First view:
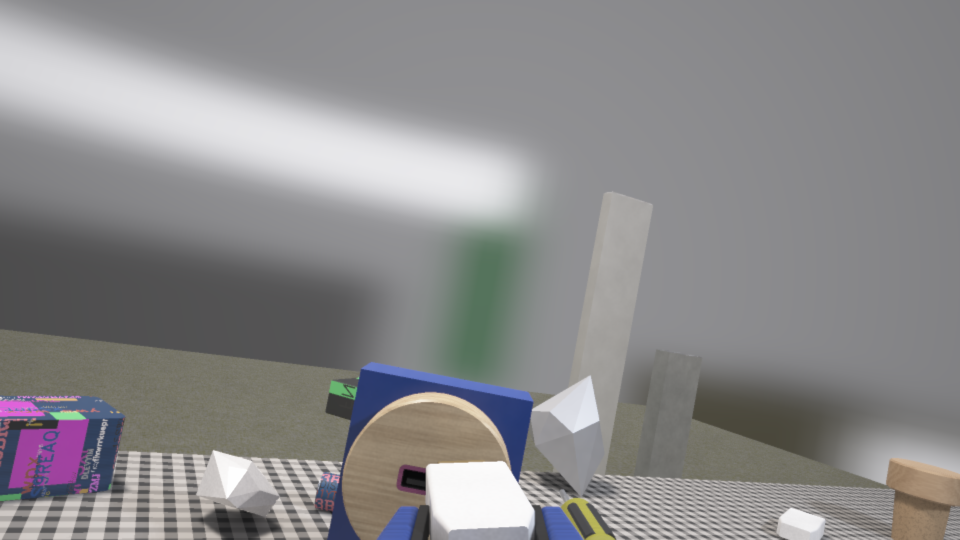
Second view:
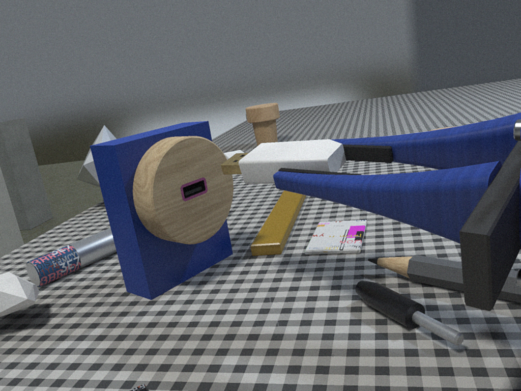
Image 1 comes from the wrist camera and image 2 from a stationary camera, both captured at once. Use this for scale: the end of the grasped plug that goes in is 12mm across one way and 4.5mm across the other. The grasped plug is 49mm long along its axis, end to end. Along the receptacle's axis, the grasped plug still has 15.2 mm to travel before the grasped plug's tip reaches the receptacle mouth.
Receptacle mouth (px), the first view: (424, 481)
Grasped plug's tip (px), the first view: (461, 469)
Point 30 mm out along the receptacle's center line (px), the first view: (413, 519)
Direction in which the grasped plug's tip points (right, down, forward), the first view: [-0.13, 0.03, 0.99]
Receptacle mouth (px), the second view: (194, 189)
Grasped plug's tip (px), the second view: (229, 163)
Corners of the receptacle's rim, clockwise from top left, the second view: (182, 187), (203, 179), (205, 190), (184, 198)
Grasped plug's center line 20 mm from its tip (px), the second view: (269, 162)
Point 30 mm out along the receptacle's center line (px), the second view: (244, 192)
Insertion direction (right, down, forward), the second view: [-0.75, -0.06, 0.66]
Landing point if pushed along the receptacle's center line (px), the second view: (205, 163)
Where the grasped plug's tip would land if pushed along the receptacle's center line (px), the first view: (462, 454)
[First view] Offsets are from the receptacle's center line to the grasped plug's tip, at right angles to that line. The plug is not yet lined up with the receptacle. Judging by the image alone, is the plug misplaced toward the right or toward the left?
Toward the right
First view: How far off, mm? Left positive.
-9 mm
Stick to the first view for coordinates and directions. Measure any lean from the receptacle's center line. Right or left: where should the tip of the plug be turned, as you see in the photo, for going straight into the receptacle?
right
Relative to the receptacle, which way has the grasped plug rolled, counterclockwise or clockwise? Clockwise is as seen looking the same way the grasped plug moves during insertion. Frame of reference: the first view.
Counterclockwise
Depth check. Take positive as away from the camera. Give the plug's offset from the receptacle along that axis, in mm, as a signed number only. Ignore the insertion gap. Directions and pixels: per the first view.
-9
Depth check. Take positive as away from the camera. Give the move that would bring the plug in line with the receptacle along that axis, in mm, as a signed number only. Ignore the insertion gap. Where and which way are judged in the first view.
+9
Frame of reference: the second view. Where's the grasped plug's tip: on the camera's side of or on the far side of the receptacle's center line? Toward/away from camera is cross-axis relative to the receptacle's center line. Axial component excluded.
Far side
